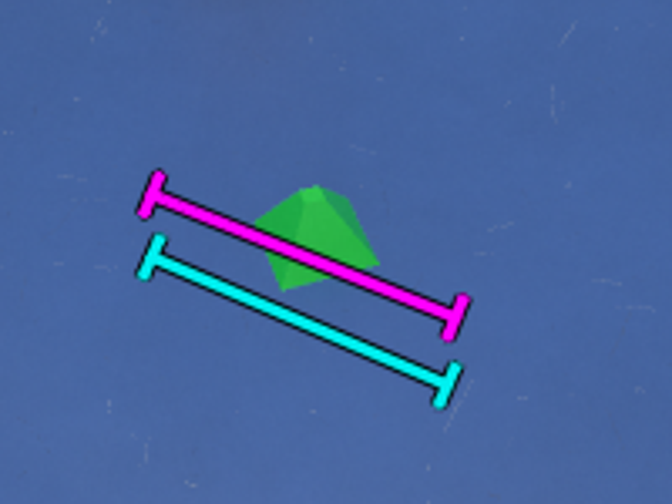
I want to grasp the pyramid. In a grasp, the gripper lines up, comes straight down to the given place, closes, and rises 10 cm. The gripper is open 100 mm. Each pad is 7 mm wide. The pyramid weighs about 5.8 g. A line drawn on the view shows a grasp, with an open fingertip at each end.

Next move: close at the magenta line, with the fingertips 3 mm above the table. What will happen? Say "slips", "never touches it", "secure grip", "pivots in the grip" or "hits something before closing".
slips
